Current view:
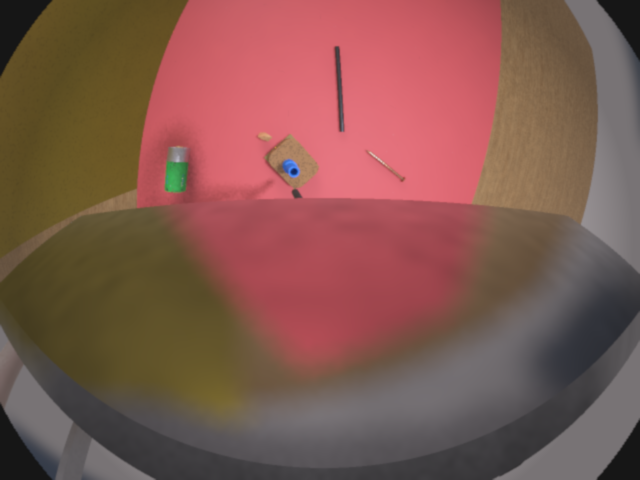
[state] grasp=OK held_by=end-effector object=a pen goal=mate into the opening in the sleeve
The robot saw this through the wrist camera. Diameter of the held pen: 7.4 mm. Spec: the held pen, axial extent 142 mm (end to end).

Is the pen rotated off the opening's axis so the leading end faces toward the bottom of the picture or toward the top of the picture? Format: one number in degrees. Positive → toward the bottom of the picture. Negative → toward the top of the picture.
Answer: -1.2

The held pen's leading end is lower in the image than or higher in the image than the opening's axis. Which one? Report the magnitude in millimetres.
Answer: 15.4 mm lower

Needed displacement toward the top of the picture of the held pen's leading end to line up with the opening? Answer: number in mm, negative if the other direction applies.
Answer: +15.4

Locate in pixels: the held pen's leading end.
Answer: [293, 189]

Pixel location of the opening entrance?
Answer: [294, 171]

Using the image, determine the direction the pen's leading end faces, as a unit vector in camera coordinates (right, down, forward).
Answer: [-0.28, -0.47, 0.84]

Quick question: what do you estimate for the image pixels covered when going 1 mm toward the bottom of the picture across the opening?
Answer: 0.9

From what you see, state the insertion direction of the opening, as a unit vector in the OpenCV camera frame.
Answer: [-0.27, -0.46, 0.85]

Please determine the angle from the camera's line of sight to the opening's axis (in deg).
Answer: 13.3

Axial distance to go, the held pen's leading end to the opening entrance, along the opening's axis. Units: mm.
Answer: Unclear from nearly end-on: about 0 to 25 mm. A look from the side would help.

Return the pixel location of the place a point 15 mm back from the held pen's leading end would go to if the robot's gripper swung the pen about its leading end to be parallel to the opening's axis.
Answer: [295, 192]

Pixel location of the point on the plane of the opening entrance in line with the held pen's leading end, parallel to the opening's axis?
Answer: [291, 185]
